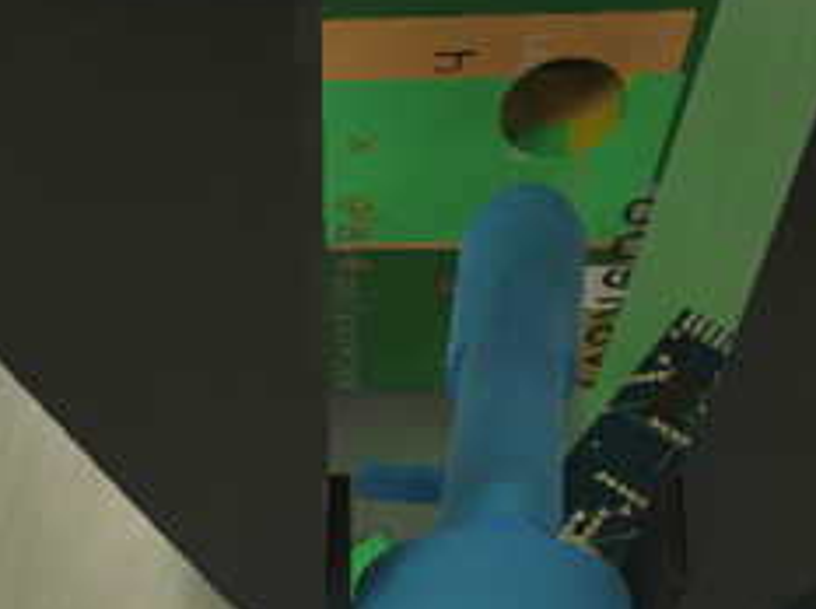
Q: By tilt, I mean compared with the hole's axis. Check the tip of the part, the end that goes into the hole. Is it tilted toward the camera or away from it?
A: Away from it
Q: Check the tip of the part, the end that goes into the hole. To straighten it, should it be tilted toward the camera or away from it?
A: Toward the camera
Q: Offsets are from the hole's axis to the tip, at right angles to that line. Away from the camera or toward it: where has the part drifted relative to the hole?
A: Away from it
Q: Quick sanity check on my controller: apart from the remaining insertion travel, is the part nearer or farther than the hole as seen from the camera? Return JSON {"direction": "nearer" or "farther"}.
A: {"direction": "farther"}
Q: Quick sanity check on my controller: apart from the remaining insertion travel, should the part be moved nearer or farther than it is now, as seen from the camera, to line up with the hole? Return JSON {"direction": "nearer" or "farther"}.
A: {"direction": "nearer"}
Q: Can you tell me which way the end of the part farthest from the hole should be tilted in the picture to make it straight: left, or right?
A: Right
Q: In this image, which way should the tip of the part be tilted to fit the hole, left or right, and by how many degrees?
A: Left, 4.3 degrees
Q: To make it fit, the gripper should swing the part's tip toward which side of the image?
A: Left
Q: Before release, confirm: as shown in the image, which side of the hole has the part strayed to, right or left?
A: Left
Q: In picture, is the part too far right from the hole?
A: No
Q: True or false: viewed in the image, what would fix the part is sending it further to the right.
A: True
